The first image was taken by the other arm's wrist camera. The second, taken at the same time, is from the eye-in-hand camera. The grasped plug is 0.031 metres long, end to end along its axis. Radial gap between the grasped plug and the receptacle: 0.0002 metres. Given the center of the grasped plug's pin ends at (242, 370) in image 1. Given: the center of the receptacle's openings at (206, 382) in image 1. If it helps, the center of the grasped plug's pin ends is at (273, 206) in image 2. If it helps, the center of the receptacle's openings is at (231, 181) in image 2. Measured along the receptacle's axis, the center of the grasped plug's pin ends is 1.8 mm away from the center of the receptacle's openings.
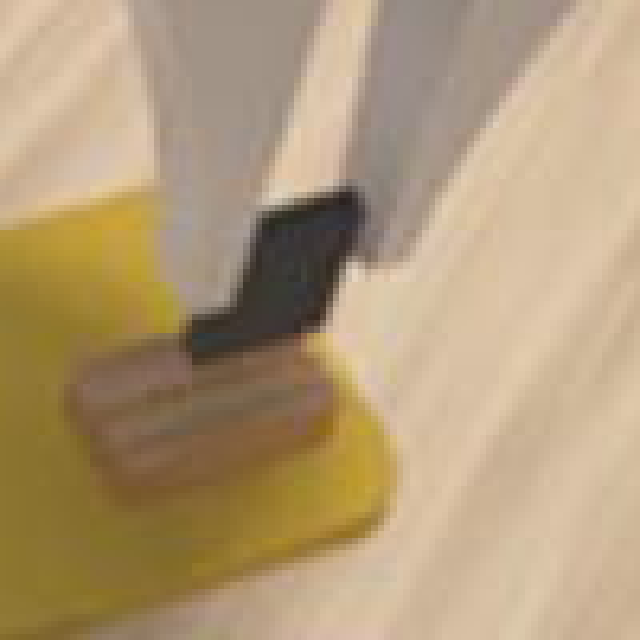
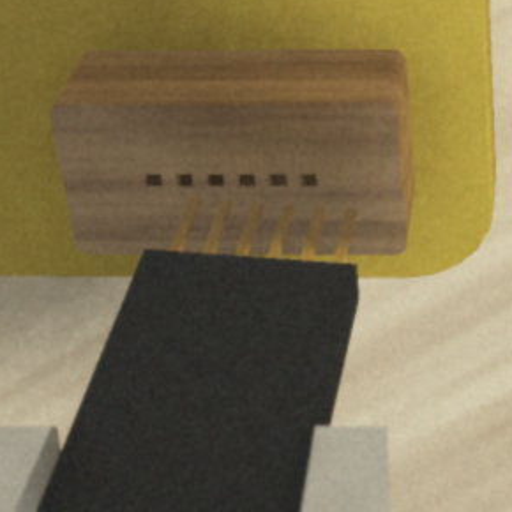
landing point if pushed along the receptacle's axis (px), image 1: (239, 380)
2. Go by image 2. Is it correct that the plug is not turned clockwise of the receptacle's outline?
No
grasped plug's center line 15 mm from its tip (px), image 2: (225, 356)
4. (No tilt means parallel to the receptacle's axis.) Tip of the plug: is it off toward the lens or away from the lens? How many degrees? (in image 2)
Toward the lens, 6.2°
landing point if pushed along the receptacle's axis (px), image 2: (277, 191)
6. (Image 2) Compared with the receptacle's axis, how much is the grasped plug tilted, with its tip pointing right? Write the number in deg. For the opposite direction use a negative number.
1.3
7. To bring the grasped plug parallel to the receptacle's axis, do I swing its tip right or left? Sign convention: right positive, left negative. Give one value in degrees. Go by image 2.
-1.3
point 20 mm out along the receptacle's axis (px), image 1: (236, 269)
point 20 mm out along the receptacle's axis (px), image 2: (170, 364)
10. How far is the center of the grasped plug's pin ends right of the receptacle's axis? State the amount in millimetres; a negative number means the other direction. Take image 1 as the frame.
3.4
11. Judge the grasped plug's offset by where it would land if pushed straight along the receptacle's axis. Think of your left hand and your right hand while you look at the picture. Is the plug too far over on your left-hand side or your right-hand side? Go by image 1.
It's too far over on the right-hand side.
